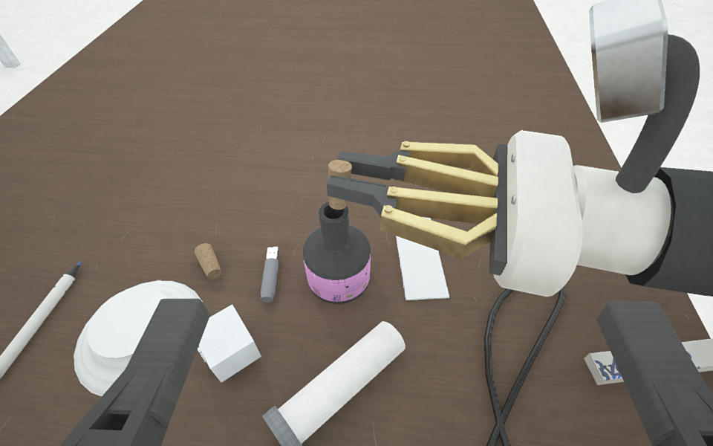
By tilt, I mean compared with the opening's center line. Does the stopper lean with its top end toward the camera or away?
away
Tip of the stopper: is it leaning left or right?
Left.
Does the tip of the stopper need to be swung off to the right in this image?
Yes.
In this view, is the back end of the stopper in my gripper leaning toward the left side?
No
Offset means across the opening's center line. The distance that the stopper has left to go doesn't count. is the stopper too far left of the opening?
no
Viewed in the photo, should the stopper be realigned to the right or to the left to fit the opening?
Left
